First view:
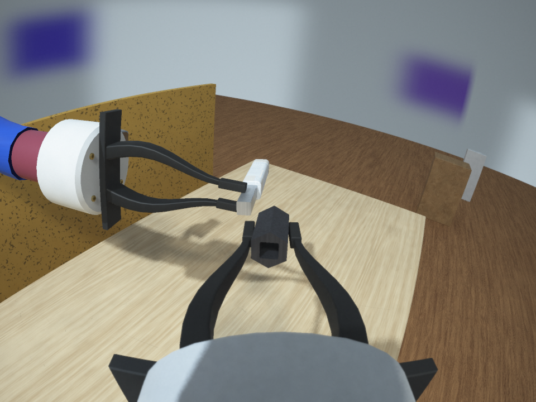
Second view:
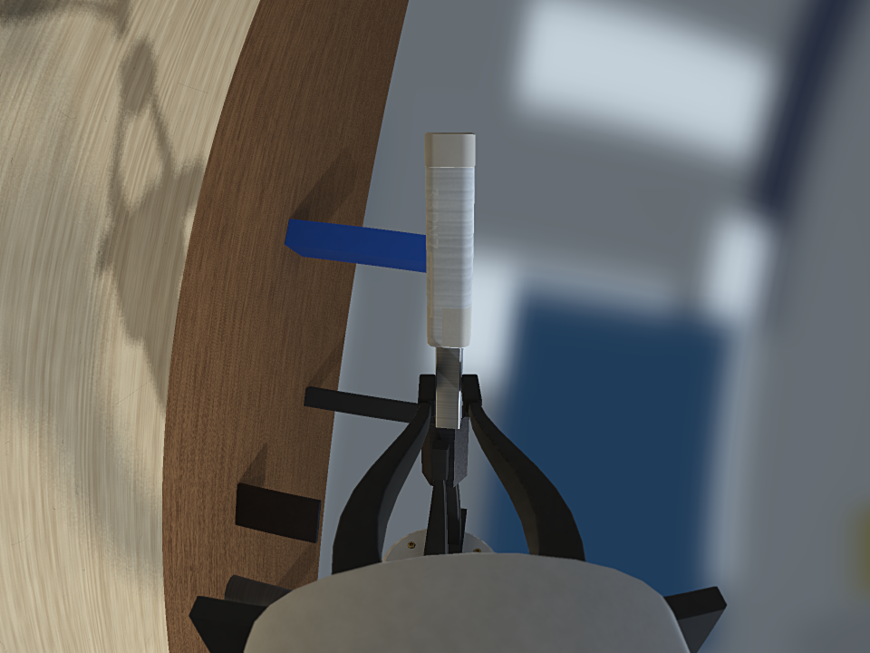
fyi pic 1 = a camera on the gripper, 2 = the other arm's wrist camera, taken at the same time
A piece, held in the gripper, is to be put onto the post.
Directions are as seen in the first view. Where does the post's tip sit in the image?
(243, 208)
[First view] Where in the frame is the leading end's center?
(273, 221)
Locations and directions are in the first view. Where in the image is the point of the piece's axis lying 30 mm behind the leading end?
(269, 245)
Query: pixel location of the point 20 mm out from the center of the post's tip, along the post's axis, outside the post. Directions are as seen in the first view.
(238, 221)
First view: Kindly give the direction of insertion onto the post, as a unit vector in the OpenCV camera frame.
[0.08, -0.36, 0.93]
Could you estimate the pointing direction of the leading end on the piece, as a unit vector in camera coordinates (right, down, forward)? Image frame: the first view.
[0.08, -0.36, 0.93]
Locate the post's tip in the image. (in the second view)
(448, 421)
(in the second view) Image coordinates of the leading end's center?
(444, 411)
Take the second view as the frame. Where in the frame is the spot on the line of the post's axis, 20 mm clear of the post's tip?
(448, 460)
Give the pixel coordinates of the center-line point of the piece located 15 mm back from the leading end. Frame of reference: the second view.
(444, 438)
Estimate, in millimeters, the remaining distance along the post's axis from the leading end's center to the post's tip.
8.2 mm
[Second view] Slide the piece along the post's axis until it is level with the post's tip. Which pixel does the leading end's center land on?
(444, 395)
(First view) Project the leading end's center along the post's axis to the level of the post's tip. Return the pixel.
(274, 216)
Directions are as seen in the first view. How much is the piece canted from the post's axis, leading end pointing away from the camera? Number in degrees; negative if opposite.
0
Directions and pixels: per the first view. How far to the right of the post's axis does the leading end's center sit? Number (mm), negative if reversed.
+20.8
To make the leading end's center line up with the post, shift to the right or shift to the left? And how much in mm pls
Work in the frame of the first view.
left, 20.8 mm
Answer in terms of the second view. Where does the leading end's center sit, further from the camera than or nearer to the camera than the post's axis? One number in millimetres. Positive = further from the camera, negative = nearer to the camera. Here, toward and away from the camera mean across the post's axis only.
+20.7
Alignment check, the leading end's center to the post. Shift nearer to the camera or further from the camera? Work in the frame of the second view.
nearer
